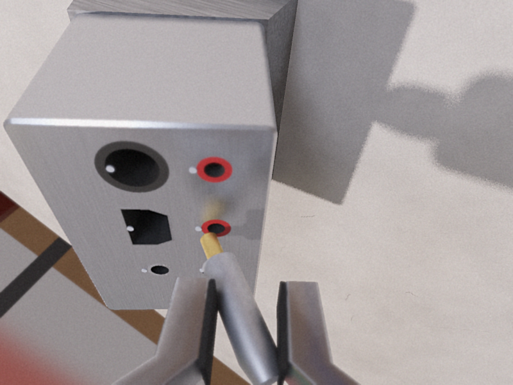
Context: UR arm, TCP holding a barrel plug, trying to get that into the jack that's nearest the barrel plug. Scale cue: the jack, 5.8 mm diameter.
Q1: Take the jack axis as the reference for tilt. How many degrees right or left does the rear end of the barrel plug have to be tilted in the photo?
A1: 21.1° left.
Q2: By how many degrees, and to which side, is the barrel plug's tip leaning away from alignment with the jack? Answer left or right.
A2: 21.1 degrees, left
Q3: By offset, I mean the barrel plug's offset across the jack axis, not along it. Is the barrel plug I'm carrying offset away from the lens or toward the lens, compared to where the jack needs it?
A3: It's offset away from the lens.
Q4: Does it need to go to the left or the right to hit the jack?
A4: right
